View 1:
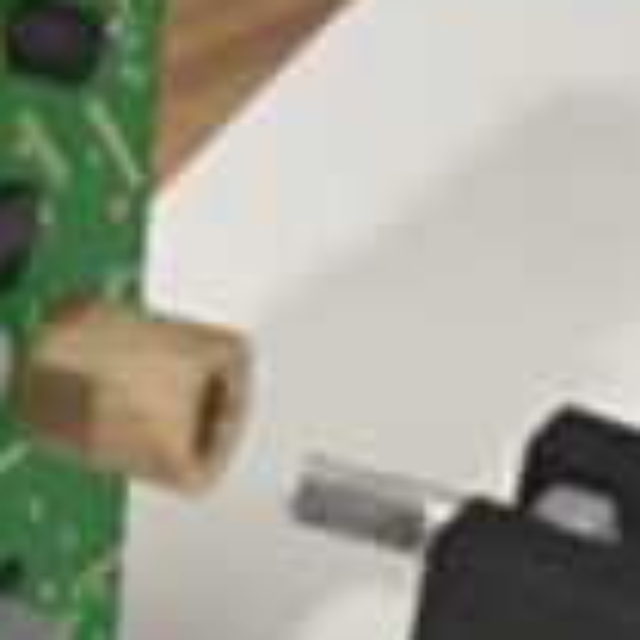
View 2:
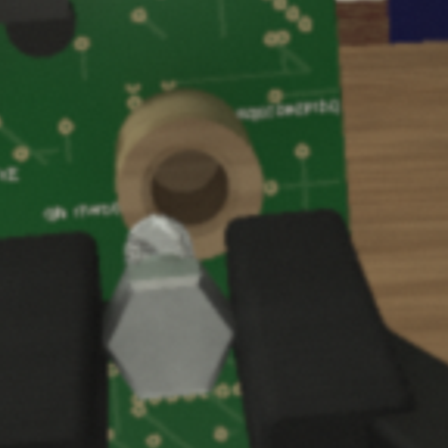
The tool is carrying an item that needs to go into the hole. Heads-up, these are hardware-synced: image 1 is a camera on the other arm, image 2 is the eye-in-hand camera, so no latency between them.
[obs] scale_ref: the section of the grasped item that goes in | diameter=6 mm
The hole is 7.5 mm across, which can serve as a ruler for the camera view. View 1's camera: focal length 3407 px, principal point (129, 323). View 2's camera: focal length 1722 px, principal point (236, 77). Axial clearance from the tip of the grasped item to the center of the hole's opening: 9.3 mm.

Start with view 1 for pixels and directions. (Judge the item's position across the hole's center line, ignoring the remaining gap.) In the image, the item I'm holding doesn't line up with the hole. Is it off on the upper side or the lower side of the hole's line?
lower
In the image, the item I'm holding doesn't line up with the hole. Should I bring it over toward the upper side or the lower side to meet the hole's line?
upper
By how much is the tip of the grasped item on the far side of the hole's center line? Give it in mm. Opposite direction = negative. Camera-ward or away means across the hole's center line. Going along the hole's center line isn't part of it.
-2.0
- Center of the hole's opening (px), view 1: (217, 414)
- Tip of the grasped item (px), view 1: (300, 487)
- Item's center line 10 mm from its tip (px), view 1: (417, 520)
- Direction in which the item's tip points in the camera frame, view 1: [-0.89, -0.23, 0.39]
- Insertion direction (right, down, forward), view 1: [-0.89, -0.23, 0.39]
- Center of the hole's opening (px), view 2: (190, 190)
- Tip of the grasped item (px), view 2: (159, 246)
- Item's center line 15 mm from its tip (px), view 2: (165, 298)
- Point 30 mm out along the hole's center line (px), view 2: (210, 285)
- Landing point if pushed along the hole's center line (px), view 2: (155, 219)
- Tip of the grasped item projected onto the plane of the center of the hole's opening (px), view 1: (196, 458)
